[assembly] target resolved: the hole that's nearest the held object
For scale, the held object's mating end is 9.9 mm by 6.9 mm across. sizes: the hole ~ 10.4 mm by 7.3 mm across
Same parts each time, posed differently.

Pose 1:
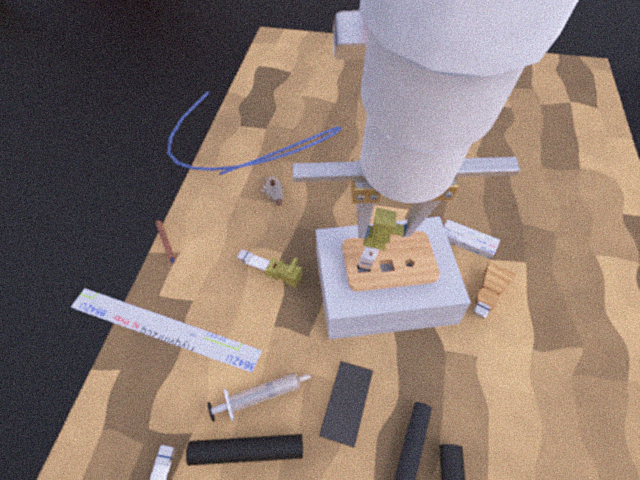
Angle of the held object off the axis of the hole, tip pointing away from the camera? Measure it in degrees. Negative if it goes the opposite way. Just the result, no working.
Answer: -2

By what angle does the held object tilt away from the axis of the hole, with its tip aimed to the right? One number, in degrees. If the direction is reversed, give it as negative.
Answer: -10

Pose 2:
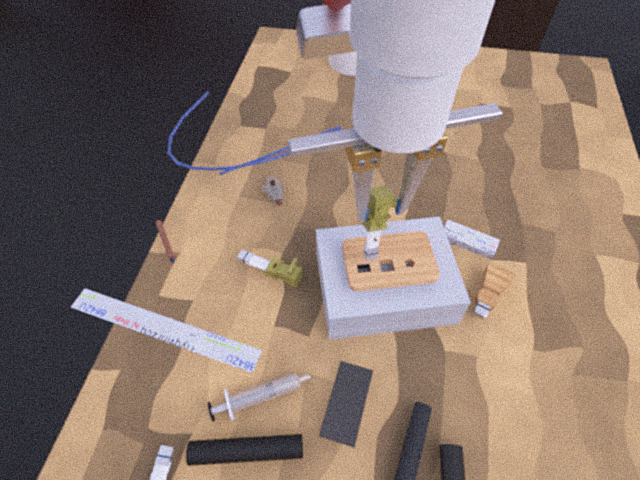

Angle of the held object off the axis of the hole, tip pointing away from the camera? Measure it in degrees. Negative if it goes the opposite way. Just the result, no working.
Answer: -17

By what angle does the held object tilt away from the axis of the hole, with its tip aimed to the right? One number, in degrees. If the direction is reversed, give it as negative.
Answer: -1

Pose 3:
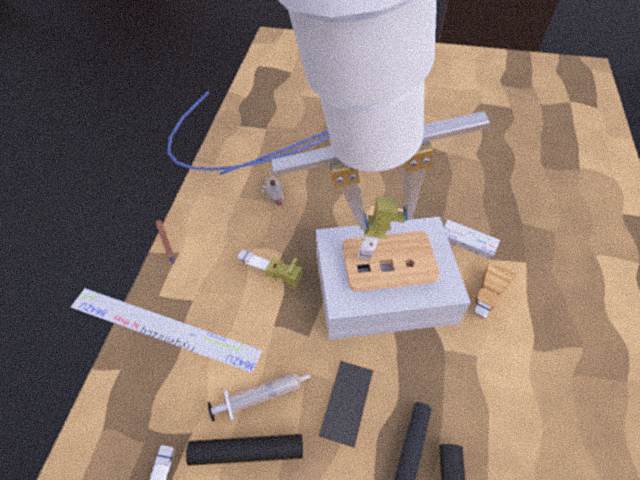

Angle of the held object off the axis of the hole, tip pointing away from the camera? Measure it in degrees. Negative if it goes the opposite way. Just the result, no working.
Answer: -8

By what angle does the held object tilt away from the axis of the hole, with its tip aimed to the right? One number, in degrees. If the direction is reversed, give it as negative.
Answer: -11

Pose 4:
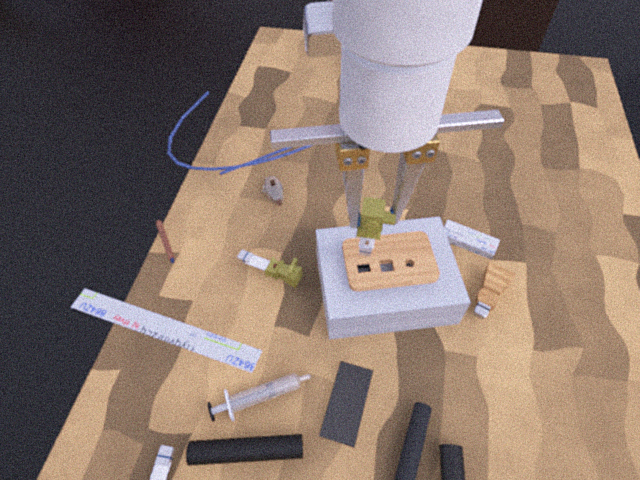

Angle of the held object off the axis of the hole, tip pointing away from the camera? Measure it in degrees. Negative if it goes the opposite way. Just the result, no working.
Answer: 5

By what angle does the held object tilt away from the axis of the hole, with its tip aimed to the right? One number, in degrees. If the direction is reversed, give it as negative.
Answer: -2
